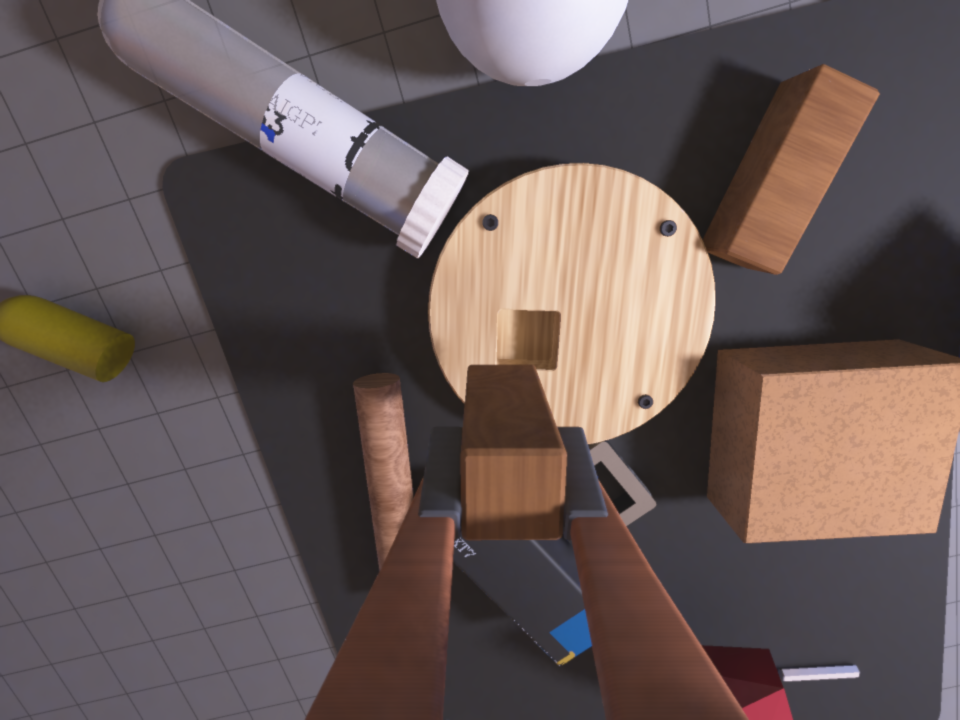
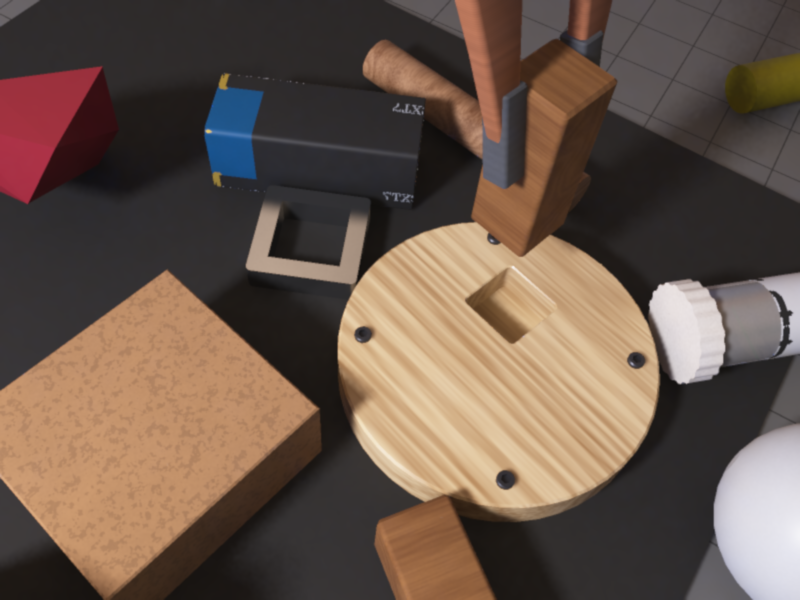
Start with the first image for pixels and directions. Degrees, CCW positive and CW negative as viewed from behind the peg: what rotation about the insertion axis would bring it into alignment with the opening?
-2°
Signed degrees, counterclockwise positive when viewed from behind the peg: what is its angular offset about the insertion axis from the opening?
+2
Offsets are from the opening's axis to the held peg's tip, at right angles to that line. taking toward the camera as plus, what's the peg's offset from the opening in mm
-10 mm
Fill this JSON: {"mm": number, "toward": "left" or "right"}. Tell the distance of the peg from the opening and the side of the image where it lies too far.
{"mm": 13, "toward": "left"}
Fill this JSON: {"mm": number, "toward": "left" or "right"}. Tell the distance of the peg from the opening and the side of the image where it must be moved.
{"mm": 13, "toward": "right"}
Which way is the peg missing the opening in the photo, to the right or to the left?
It's missing it to the left.
